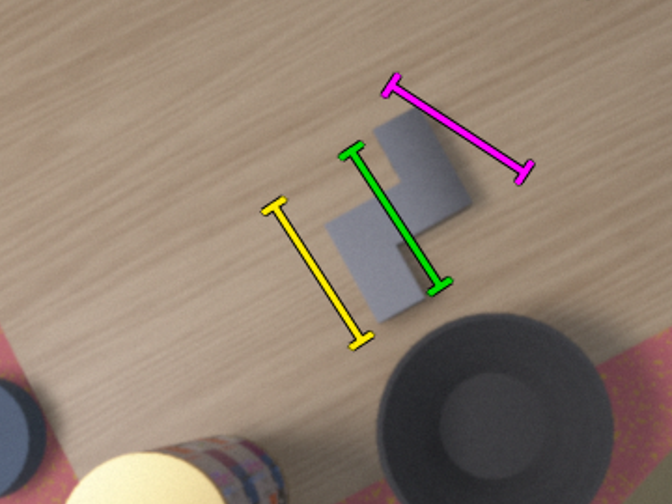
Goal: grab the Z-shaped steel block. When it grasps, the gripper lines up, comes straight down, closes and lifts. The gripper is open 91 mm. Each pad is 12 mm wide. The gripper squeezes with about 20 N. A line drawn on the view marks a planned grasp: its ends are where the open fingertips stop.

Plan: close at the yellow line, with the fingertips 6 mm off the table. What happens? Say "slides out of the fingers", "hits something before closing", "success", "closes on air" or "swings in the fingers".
closes on air
